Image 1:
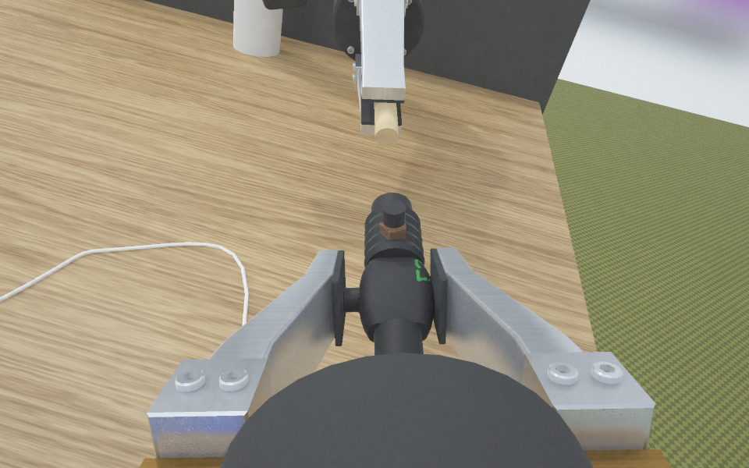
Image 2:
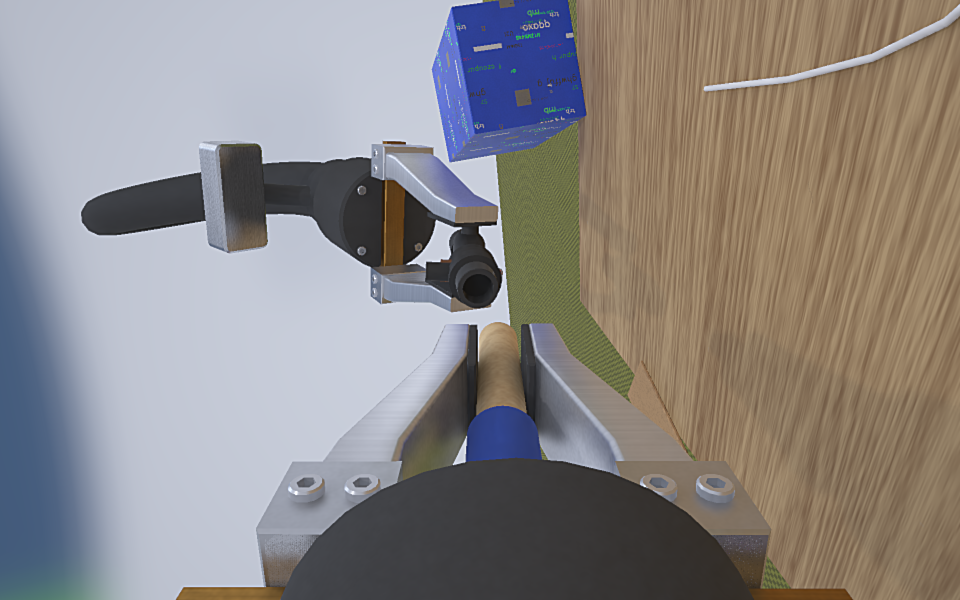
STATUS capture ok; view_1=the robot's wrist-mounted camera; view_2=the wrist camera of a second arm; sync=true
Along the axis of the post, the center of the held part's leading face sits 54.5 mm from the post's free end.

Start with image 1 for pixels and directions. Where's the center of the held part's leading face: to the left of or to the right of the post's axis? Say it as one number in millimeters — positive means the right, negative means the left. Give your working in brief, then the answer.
Leading end at (391, 208), post at (386, 137)
Gap along the axis ≈ 54.5 mm
Pushed straight on, it lands at (387, 126)
Its miss has a component of 0.9 px to the right
Scale that way ≈ 2.06 px/mm
Offset = 0.9 / 2.06 = 0.4 mm
Answer: 0.4
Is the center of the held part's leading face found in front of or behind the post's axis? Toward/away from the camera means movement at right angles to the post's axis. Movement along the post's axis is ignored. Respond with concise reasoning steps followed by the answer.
Image 1: leading end at (391, 208), post at (386, 137)
Image 2: leading end at (478, 288), post at (498, 339)
Let g be the gap along the axis, d the offset away from image 1's camera, and s the offset to the right in image 1
s ≈ 0.4 mm
In image 1 it looks 28.0 mm out along the axis: 0.61 g + 0.79 d = 28.0
In image 2 it looks -6.9 mm across the axis (right is positive): 0.99 d - 0.16 s = -6.9
Solving: g = 54.8 mm, d = -6.9 mm
Answer: in front
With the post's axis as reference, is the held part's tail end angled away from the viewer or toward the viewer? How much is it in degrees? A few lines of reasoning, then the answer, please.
If it were straight, the held part would be seen about 46° from end-on
It's seen about 40° from end-on
Its tail end leans 46 - 40 = 6° toward the viewer, so its leading end points away from the viewer
Answer: 6° toward
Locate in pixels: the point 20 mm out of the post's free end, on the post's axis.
(388, 164)
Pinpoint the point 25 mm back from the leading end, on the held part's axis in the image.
(393, 251)
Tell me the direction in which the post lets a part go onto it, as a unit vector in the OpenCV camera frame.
[-0.02, -0.76, 0.66]
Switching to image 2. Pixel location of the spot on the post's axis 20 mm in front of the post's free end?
(497, 318)
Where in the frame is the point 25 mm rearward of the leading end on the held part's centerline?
(472, 271)
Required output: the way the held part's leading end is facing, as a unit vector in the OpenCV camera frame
[0.10, 0.31, -0.95]
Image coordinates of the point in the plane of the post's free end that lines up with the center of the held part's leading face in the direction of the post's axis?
(475, 338)
